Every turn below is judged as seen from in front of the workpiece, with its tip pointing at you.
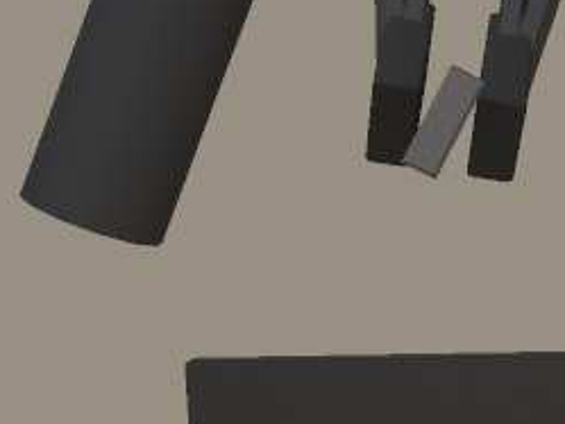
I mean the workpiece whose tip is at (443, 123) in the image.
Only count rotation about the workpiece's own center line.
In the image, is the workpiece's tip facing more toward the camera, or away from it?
toward

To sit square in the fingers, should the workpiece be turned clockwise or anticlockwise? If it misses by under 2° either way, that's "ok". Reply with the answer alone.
anticlockwise
